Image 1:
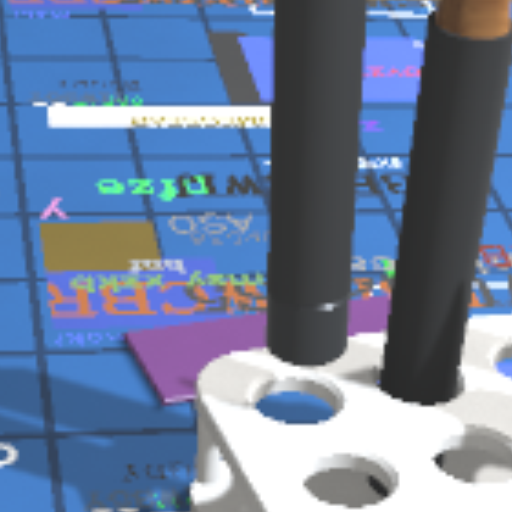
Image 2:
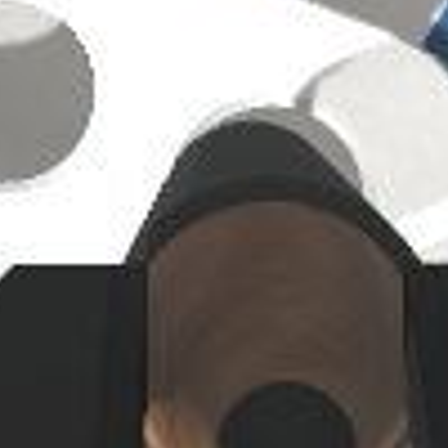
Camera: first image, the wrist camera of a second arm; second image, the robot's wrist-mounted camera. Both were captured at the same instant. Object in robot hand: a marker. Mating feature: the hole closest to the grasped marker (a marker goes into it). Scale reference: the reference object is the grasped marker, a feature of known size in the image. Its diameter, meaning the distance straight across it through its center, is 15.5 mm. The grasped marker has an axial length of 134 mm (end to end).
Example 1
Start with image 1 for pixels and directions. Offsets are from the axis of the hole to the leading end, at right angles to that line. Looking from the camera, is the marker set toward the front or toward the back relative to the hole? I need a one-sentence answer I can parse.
It is set toward the front.
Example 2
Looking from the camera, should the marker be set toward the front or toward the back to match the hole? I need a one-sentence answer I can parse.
It should be set toward the back.
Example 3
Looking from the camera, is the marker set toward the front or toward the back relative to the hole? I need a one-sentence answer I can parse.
It is set toward the front.
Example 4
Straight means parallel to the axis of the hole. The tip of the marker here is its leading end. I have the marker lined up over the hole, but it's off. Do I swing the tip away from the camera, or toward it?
Away from the camera.
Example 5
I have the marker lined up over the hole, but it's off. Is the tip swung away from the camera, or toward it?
Toward the camera.
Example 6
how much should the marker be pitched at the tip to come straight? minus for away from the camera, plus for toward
-2°
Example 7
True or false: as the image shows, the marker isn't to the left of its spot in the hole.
True
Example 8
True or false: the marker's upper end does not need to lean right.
false
